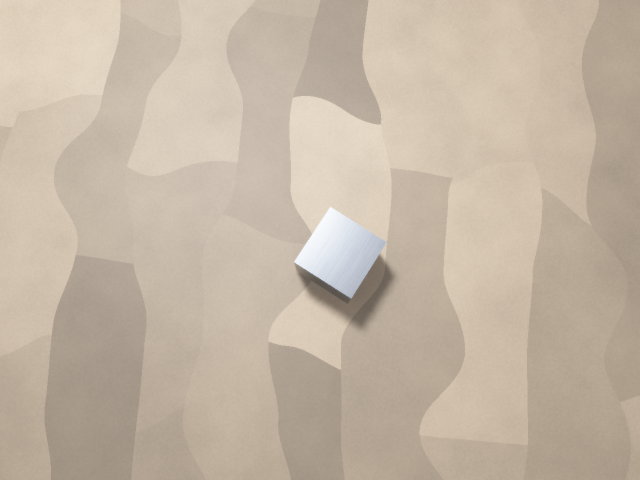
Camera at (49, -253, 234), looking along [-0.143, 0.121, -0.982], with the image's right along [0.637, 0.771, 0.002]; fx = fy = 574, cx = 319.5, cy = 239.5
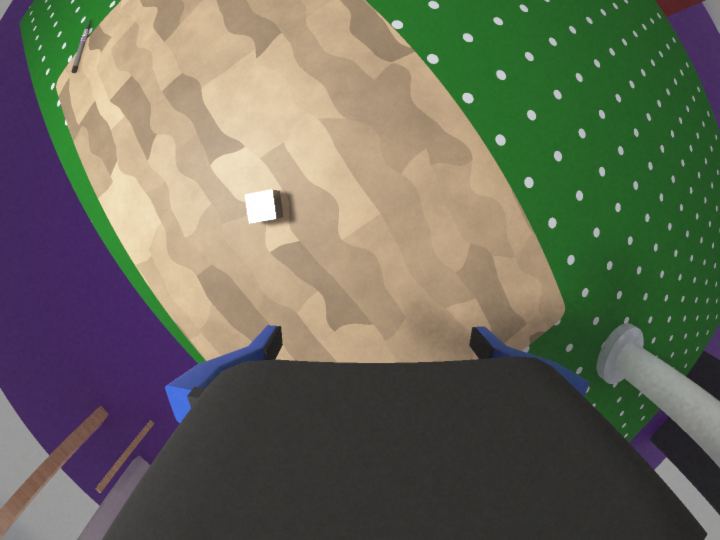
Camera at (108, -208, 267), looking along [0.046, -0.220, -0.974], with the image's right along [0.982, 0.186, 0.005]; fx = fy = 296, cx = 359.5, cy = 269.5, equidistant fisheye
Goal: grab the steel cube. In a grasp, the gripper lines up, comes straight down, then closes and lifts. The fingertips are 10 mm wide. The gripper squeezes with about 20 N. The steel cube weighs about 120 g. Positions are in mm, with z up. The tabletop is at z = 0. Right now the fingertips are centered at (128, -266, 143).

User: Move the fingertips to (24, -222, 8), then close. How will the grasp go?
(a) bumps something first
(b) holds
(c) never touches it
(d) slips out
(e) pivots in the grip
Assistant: b

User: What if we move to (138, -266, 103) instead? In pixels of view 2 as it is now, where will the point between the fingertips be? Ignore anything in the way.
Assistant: (390, 310)

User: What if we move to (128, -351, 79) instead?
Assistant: (350, 397)
